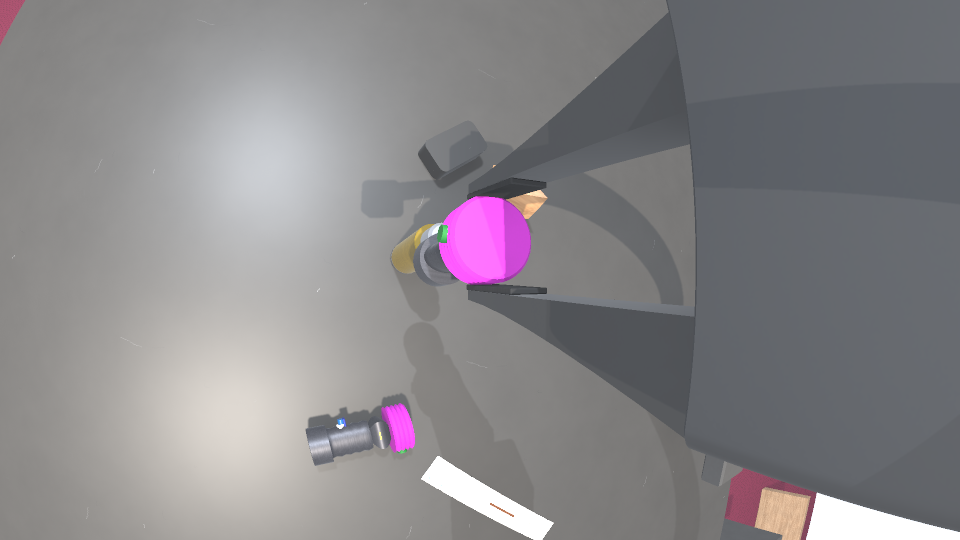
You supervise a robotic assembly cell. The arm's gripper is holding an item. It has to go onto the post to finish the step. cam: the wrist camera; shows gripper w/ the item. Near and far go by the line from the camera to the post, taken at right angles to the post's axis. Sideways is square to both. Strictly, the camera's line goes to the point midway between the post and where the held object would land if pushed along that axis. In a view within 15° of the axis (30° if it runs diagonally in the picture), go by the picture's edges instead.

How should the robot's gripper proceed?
Swing the item's rear end 2.4° away from the camera, pivoting on its leading end. Shift the item 12.3 mm up in the image and 16.5 mm away from the camera. Then push it straight on.

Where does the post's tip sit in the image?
(443, 237)

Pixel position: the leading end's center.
(437, 261)

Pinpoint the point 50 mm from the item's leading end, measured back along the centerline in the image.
(466, 249)

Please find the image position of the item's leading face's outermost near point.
(415, 272)

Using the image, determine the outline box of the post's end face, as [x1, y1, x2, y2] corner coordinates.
[431, 225, 454, 249]

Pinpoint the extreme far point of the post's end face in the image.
(453, 232)

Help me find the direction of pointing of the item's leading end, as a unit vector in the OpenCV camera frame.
[-0.38, 0.10, 0.92]

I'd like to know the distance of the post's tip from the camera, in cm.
27.0 cm

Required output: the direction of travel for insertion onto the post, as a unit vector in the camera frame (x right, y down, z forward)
[-0.41, 0.11, 0.90]

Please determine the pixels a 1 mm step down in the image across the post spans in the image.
1.5

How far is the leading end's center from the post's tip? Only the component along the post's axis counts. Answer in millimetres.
12.4 mm

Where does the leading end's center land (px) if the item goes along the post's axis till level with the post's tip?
(430, 264)

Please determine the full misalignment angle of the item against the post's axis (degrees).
2.4°
